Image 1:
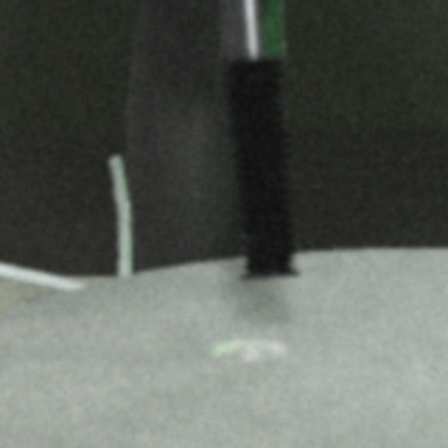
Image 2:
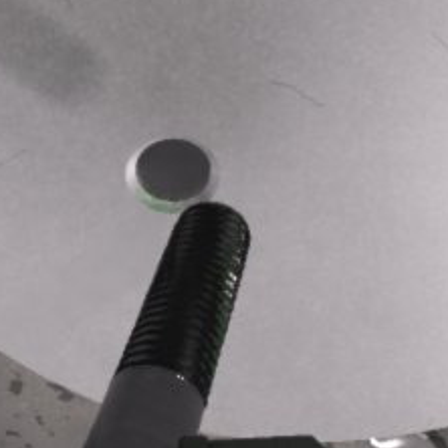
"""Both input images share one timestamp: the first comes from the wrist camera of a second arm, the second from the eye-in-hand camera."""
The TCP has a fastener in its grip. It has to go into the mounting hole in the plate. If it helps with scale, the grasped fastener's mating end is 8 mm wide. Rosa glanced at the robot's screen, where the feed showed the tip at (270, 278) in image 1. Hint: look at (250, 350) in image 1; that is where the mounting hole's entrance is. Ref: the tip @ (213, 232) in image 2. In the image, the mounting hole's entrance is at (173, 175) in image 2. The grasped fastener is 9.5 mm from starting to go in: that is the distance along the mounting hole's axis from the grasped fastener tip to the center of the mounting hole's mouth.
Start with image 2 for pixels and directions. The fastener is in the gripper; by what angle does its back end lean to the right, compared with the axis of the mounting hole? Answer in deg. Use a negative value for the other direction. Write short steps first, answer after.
Tip at (213, 232)
20 mm back along its center line: (169, 362)
If it were straight, that would be at (217, 379)
The difference has a component of 47.8 px to the left
At about 12.11 px/mm, that's 47.8 / 12.11 = 3.9 mm
Its back end leans asin(3.9 / 20) = 11° that way, so its tip points to the right
Answer: -11
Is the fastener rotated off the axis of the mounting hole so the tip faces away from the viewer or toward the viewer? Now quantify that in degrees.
Away, 5°
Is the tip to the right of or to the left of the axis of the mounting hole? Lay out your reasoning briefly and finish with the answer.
Tip at (213, 232), mounting hole at (173, 175)
Gap along the axis ≈ 9.5 mm
Pushed straight in, it lands at (211, 179)
Its miss has a component of 38.2 px to the right
Scale that way ≈ 9.11 px/mm
Offset = 38.2 / 9.11 = 4.2 mm
Answer: Right
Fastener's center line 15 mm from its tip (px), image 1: (260, 147)
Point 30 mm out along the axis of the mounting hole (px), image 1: (248, 94)
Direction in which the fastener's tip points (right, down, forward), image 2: [0.28, -0.38, 0.88]
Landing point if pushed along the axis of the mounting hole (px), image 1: (271, 357)
